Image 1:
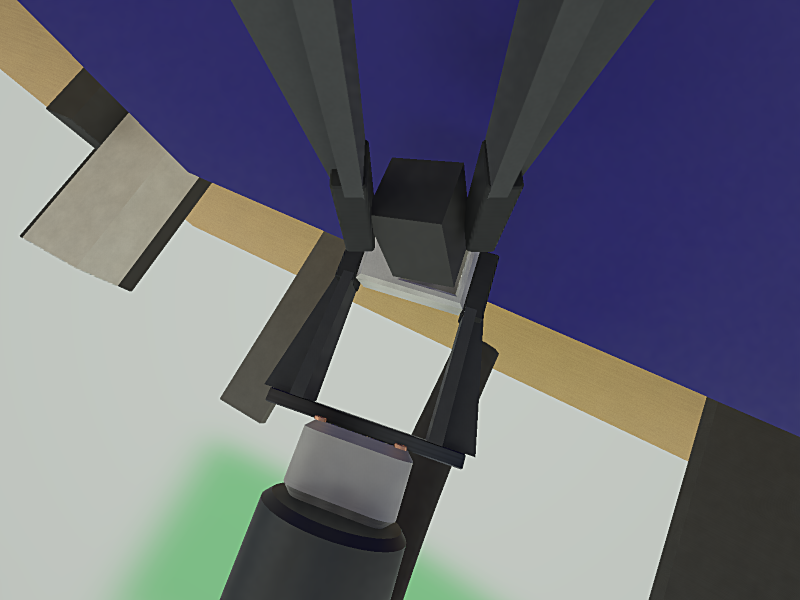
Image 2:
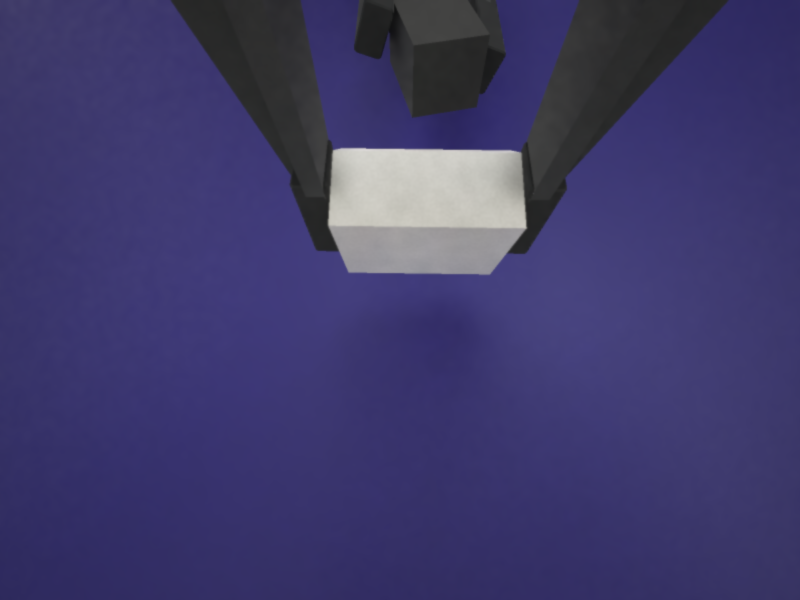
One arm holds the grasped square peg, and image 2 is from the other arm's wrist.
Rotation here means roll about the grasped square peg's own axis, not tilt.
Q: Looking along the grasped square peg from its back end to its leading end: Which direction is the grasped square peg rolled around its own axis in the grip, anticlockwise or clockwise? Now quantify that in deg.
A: 19° clockwise
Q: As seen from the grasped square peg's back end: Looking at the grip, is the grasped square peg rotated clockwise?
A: Yes
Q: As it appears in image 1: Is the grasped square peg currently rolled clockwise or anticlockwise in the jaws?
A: Clockwise
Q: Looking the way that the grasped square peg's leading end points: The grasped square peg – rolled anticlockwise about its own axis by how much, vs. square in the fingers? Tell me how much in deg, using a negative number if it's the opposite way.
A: -19
